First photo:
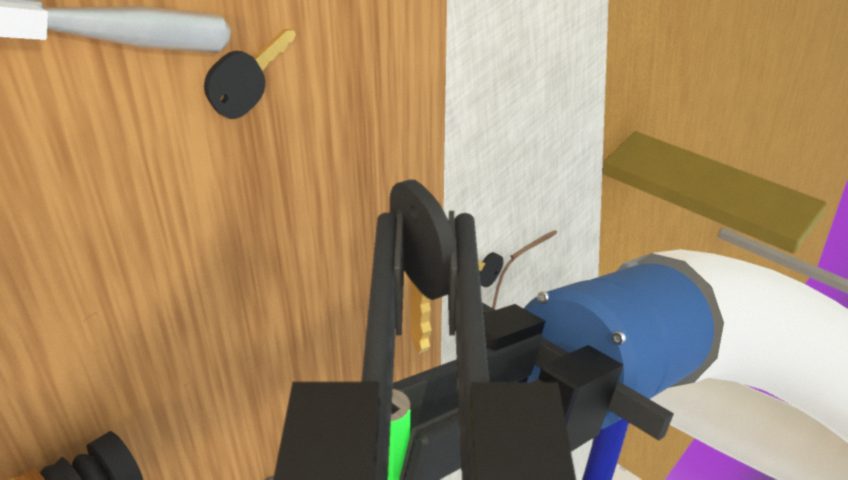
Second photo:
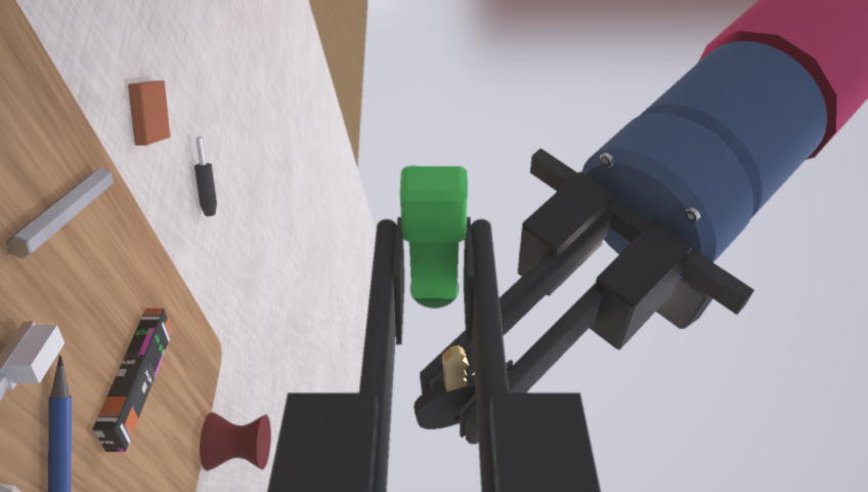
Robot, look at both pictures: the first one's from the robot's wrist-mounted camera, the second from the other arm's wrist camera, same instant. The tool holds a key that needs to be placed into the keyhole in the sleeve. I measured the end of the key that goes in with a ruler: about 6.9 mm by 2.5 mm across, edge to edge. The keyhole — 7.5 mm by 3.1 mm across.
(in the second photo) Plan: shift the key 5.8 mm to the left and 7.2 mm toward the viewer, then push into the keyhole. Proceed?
No. That move goes the wrong way. Tilt the key's rear end 3° toward the viewer, pivoting on its tip. Turn it 18° anticlockwise, as seen from its rear end. Shift the key 5.8 mm to the left and 7.2 mm away from the viewer. Then push it straight in.

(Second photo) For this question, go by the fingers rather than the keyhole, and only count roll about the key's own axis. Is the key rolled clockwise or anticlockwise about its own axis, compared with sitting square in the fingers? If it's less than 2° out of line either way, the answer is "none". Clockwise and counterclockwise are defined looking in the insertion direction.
anticlockwise
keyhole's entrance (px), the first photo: (387, 404)
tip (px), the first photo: (421, 349)
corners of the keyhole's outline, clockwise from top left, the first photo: (373, 400), (382, 395), (400, 409), (392, 414)
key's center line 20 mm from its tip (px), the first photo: (421, 292)
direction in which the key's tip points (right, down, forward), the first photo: [0.00, 0.81, 0.59]
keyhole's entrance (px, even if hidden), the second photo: (434, 287)
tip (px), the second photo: (455, 350)
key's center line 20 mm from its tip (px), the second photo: (456, 380)
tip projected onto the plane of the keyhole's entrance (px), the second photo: (456, 311)
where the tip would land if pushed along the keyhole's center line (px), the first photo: (419, 402)
